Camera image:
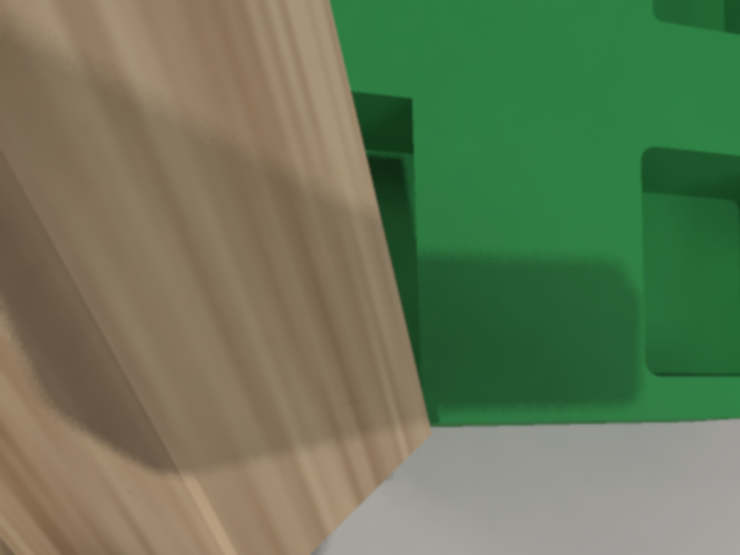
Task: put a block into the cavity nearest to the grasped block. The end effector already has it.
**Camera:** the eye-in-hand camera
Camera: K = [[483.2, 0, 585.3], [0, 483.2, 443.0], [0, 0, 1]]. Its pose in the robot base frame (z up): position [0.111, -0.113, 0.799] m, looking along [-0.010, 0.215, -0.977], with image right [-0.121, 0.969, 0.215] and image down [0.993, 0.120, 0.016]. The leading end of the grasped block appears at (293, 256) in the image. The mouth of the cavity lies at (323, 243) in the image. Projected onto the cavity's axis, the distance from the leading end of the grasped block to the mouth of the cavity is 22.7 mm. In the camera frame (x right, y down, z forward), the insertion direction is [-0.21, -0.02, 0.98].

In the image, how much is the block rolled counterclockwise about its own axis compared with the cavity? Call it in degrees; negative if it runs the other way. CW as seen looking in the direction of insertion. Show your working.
Across its bottom, its midline runs from (212, 8) to (348, 424)
Matched to the cavity, that would run from (218, 7) to (344, 424)
So it's rolled about 2° counterclockwise
Final answer: 2

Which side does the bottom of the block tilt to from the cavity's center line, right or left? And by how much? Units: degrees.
Right, 23 degrees

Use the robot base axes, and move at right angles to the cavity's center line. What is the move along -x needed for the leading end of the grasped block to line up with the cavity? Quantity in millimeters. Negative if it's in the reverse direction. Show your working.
Move right ≈ -2.4 mm, along [-0.12, 0.99, 0.00]
Move down in the image ≈ -10.5 mm, along [0.99, 0.12, 0.00]
x: -2.4 × -0.12 + -10.5 × 0.99 = -10.1 mm
Final answer: 10.1

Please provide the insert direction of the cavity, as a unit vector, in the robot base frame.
[0.00, 0.00, -1.00]

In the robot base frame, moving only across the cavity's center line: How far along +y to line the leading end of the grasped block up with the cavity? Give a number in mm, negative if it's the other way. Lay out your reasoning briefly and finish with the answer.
Move right ≈ -2.4 mm, along [-0.12, 0.99, 0.00]
Move down in the image ≈ -10.5 mm, along [0.99, 0.12, 0.00]
y: -2.4 × 0.99 + -10.5 × 0.12 = -3.6 mm
Final answer: -3.6

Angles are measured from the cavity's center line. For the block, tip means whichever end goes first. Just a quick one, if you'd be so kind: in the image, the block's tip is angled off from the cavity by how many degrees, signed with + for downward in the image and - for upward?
-28°

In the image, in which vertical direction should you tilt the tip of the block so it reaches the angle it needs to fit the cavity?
Down

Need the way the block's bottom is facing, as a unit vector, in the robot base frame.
[-0.52, 0.32, -0.79]

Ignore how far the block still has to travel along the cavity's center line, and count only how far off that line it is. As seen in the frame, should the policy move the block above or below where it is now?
Above

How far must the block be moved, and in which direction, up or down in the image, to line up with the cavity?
10.5 mm up

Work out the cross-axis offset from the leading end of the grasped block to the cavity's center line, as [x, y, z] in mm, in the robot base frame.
[-10.1, -3.7, 0.0]
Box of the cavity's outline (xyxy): [214, 74, 421, 398]
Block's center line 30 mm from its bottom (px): (75, 305)
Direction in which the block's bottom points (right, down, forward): [0.21, -0.49, 0.85]
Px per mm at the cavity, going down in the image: 5.1
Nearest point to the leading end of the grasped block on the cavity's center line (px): (275, 184)
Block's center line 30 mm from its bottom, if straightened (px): (169, 136)
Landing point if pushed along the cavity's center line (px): (337, 298)
